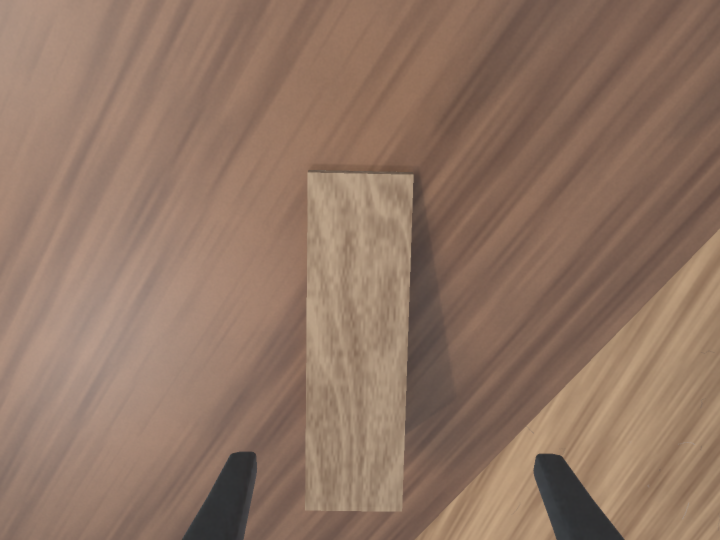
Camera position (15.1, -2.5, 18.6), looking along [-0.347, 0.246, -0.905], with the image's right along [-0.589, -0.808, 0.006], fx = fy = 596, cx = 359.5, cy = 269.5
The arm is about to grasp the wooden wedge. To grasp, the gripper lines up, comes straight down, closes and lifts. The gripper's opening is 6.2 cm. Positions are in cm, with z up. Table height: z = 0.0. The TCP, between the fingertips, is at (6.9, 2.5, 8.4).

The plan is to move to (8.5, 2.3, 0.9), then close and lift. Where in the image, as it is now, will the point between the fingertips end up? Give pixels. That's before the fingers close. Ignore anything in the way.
(357, 266)

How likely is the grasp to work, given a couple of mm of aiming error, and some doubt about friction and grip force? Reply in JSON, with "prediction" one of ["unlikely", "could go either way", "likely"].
{"prediction": "likely"}
